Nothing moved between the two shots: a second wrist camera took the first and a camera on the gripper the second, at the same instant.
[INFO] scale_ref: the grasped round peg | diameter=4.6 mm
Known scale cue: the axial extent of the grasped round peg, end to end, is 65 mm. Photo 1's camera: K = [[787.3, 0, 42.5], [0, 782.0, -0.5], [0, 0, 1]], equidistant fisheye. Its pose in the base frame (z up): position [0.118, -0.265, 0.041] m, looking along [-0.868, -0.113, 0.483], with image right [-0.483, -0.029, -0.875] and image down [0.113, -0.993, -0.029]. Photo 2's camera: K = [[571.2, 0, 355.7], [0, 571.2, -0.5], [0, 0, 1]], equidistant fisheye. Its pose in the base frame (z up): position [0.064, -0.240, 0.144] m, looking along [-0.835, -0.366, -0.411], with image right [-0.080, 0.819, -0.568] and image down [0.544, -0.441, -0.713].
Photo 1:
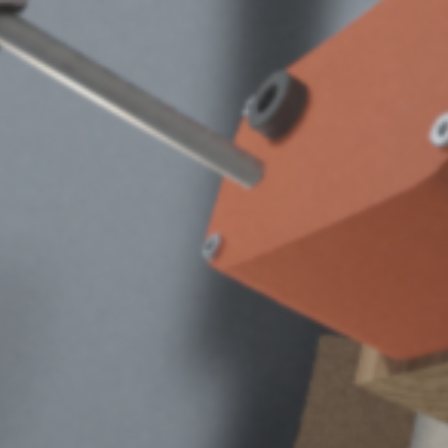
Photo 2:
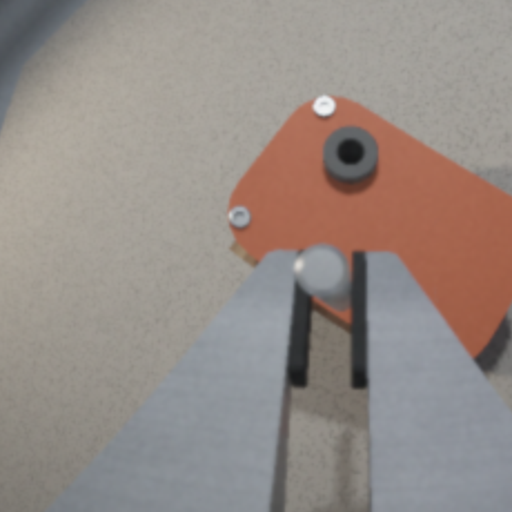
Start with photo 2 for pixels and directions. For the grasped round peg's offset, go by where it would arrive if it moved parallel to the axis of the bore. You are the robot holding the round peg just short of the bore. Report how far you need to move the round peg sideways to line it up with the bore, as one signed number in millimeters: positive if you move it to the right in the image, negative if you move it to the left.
+1.7 mm
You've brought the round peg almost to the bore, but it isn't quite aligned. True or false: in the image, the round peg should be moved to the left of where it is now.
False
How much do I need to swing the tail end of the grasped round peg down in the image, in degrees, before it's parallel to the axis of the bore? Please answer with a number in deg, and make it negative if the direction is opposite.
1
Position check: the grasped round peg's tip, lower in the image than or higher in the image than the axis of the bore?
Lower
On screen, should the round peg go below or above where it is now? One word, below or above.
above
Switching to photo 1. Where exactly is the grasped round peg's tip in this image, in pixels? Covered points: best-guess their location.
(258, 176)
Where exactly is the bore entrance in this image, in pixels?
(266, 98)
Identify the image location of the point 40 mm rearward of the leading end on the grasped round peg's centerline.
(15, 33)
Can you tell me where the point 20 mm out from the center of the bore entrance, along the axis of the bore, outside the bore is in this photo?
(177, 42)
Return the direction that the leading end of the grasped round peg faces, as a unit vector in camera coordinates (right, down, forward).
[0.85, 0.52, 0.07]
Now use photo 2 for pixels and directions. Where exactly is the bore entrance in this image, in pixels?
(350, 151)
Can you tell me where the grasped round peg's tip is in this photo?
(341, 300)
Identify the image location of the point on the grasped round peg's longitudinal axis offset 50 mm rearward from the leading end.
(329, 281)
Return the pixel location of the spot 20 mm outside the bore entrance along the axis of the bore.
(351, 121)
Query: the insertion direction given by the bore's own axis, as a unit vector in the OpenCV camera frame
[-0.01, 0.53, 0.85]
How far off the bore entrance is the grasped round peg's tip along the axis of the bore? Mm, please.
7.3 mm
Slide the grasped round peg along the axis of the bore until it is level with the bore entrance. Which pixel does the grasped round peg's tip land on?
(341, 301)
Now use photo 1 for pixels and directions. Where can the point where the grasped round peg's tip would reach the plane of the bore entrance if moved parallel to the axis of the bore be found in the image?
(296, 198)
